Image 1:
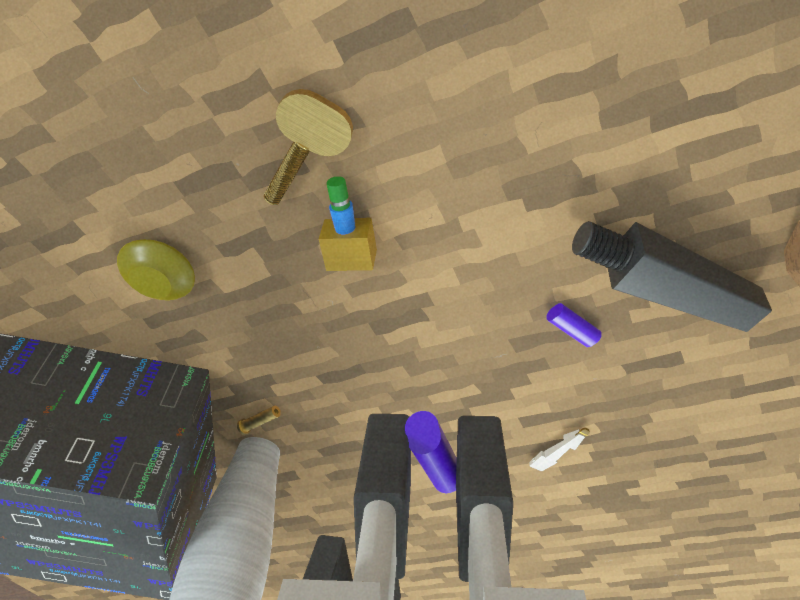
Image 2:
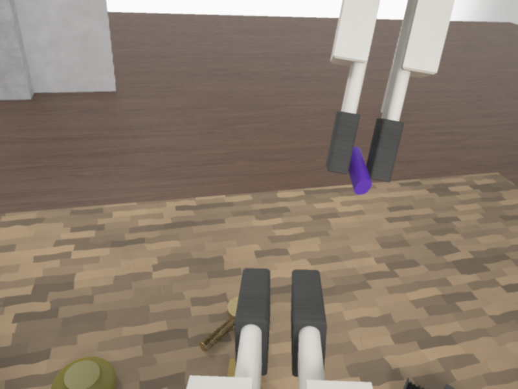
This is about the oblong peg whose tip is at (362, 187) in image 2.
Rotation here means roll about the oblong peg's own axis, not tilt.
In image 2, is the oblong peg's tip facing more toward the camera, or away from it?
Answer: toward
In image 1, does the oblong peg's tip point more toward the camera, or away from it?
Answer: away
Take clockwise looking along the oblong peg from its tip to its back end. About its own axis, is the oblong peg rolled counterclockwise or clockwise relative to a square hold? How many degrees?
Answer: 12° clockwise
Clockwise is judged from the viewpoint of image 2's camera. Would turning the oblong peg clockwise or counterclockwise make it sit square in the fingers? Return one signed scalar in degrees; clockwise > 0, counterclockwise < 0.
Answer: -12
